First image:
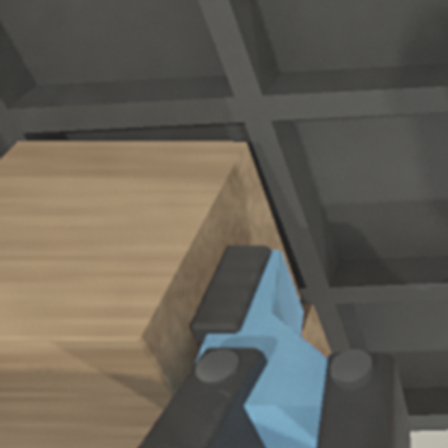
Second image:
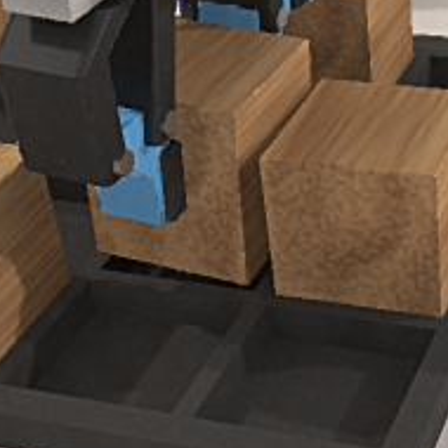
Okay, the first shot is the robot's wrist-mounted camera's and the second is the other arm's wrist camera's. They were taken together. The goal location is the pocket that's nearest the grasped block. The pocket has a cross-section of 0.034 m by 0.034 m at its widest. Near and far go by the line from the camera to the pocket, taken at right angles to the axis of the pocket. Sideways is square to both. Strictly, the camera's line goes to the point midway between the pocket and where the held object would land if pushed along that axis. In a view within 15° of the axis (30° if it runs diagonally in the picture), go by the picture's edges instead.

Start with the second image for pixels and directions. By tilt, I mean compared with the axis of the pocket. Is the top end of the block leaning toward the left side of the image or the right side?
Right side
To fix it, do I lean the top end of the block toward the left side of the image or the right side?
Left side
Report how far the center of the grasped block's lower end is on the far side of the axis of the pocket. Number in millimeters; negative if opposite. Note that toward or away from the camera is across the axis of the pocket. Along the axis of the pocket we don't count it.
0
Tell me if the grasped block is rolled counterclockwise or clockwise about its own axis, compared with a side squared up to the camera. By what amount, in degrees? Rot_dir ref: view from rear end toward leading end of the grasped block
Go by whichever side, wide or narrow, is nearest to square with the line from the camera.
30° clockwise
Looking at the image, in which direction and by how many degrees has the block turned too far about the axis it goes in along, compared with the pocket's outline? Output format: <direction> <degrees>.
clockwise 3
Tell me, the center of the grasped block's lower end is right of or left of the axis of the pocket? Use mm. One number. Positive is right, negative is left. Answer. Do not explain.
0
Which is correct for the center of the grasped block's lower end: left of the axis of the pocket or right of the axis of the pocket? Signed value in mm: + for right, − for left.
0
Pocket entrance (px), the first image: [177, 217]
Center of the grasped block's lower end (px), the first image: [174, 225]
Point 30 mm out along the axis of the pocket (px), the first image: [86, 355]
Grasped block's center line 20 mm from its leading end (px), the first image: [120, 318]
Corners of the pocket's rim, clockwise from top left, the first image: [21, 132], [244, 121], [307, 288], [122, 296]
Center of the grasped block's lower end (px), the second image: [209, 226]
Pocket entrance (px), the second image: [209, 235]
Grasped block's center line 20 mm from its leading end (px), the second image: [201, 141]
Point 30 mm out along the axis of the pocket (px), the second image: [189, 105]
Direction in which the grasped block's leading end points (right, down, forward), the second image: [0.01, 0.80, 0.60]
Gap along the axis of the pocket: 2 mm
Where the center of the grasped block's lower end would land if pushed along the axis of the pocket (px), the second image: [210, 234]
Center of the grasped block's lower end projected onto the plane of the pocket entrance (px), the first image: [179, 218]
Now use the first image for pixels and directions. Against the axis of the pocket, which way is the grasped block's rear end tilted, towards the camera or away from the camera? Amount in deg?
2° away
